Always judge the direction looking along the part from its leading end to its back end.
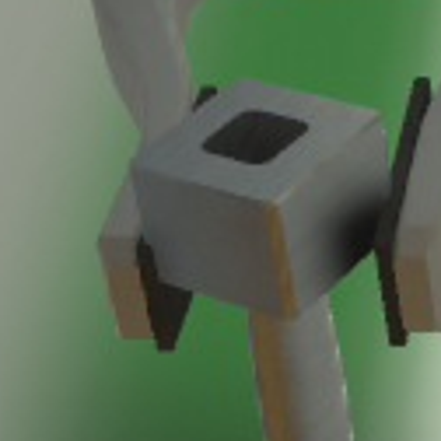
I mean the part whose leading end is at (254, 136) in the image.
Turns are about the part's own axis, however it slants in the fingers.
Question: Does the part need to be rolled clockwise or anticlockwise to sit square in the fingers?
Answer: anticlockwise
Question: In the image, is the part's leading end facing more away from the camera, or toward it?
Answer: toward
